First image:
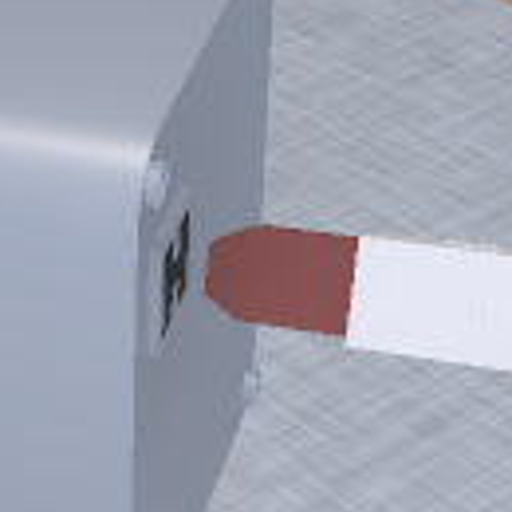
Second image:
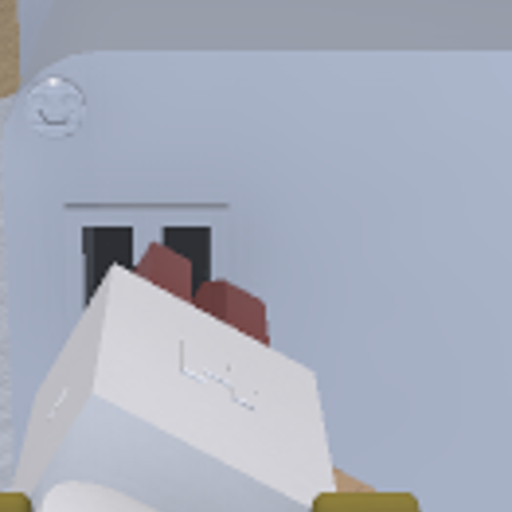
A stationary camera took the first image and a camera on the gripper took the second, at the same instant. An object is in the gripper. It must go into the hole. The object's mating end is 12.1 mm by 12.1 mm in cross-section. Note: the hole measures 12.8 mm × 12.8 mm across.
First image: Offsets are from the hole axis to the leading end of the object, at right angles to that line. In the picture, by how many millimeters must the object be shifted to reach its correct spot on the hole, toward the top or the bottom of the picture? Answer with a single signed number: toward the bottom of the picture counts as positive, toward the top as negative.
+1.4 mm
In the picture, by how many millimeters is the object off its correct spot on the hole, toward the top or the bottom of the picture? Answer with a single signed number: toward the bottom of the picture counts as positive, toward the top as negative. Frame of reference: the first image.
-1.4 mm
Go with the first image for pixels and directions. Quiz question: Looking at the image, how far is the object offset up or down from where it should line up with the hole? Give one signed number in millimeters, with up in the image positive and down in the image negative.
+1.4 mm
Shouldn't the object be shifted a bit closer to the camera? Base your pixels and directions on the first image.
Yes
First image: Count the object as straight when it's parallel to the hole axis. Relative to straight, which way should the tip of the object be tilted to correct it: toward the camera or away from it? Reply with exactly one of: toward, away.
toward
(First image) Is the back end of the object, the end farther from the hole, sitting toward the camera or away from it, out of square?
Toward the camera
